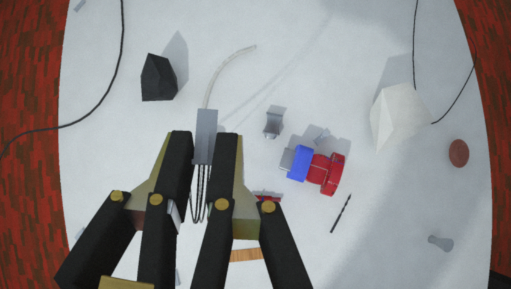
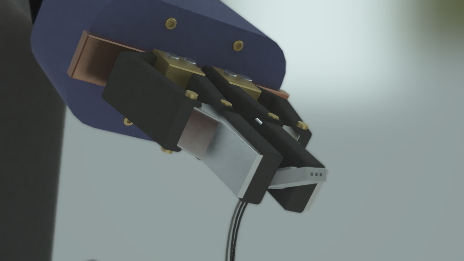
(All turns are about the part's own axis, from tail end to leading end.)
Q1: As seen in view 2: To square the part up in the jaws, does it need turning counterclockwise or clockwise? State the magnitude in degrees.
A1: 7° clockwise

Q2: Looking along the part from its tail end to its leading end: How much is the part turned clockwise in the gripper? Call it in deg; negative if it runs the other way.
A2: 7
